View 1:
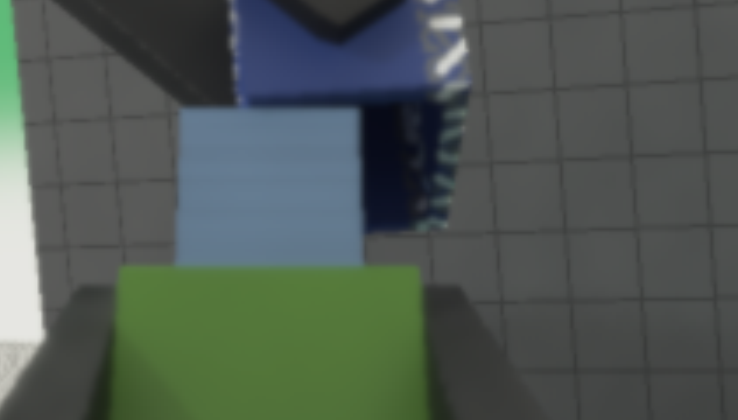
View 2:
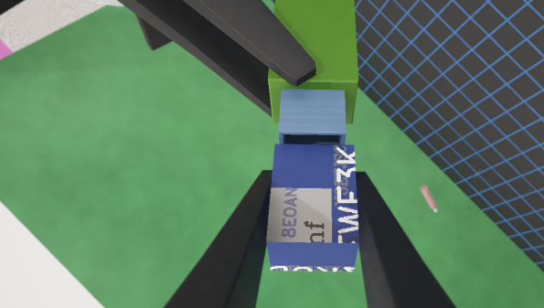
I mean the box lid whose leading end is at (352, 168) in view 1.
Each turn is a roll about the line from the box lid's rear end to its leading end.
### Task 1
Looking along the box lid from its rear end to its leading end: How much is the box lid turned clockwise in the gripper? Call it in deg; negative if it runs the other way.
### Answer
0.0
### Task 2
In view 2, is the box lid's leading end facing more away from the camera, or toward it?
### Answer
Away
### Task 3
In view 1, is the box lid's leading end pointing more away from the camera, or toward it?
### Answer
Toward
